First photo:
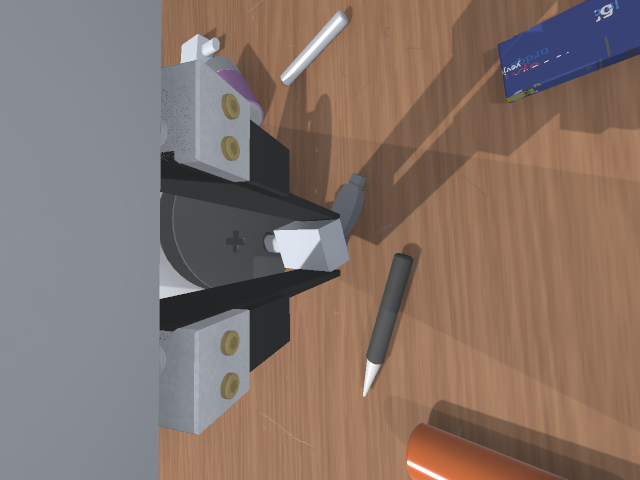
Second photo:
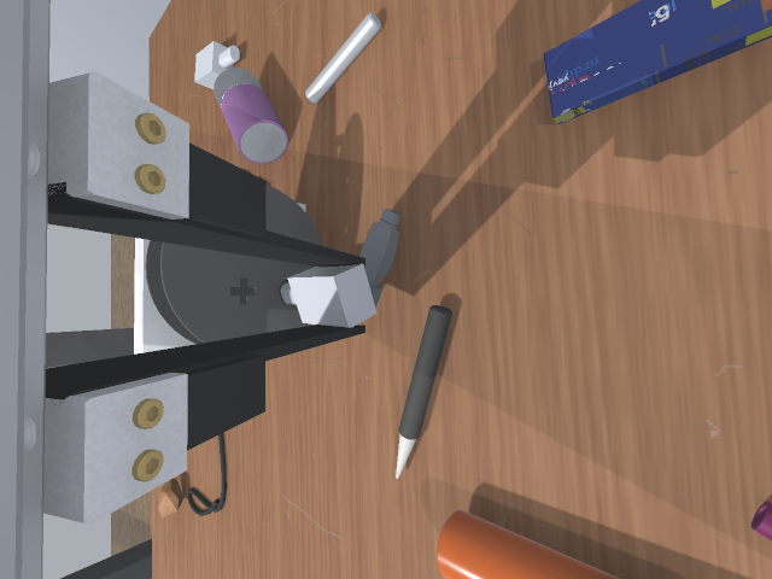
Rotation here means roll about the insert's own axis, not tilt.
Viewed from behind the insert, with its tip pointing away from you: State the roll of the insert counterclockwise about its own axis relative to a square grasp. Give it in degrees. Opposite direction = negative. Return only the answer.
21
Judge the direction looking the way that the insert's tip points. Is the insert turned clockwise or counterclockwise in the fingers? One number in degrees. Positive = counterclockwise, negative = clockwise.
21
